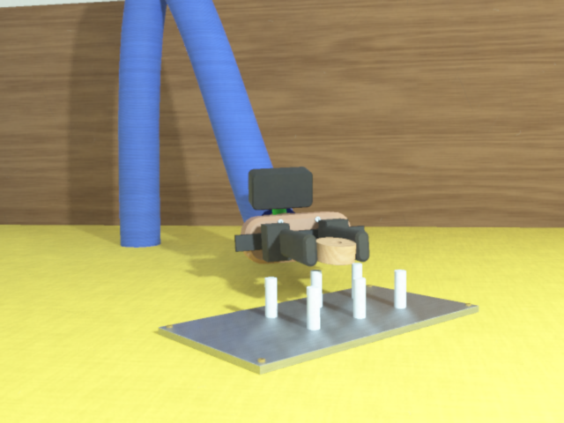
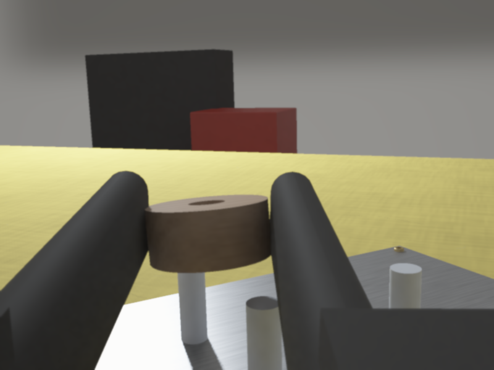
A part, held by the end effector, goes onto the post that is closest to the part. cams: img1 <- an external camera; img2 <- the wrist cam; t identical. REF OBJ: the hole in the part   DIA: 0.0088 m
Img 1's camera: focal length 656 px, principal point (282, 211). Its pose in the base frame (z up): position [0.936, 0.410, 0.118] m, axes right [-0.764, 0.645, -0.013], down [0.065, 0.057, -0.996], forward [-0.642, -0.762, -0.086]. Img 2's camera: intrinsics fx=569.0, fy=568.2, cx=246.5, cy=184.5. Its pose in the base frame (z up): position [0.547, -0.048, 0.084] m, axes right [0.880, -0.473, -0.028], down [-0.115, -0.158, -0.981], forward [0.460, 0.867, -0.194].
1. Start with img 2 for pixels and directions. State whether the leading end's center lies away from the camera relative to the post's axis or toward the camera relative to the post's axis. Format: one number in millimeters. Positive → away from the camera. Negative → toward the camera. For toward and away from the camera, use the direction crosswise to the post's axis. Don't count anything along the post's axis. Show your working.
Img 2: leading end at (211, 258), post at (263, 302)
Img 1: leading end at (334, 260), post at (316, 270)
Let g be the gap along the axis, d the offset away from img 2's camera, and s the offset to the right in img 2
s ≈ -11.8 mm
In img 2 it looks 10.7 mm out along the axis: 0.92 g + 0.39 d + 0.02 s = 10.7
In img 1 it looks 7.7 mm out along the axis: 0.98 g - 0.17 d - 0.05 s = 7.7
Solving: g = 8.6 mm, d = 7.8 mm
Final answer: 7.8
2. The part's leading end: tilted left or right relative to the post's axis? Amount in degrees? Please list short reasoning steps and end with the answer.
Leading end at (211, 258)
10 mm back along its center line: (207, 216)
If it were straight, that would be at (209, 217)
The difference has a component of 2.2 px left
At about 4.22 px/mm, that's 2.2 / 4.22 = 0.5 mm
Its top leans asin(0.5 / 10) = 3° that way, so its leading end points right
Final answer: 3° right
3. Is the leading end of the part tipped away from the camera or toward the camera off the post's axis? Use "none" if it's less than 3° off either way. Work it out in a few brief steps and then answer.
Leading end at (211, 258)
10 mm back along its center line: (207, 216)
If it were straight, that would be at (209, 217)
The difference has a component of 1.2 px away from the camera
At about 1.06 px/mm, that's 1.2 / 1.06 = 1.1 mm
Its top leans asin(1.1 / 10) = 6° that way, so its leading end points toward the camera
Final answer: toward
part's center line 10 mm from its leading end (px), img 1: (335, 246)
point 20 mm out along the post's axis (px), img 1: (315, 243)
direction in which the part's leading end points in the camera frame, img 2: [0.08, 0.99, 0.09]
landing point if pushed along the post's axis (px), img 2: (212, 291)
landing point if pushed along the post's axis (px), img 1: (334, 271)
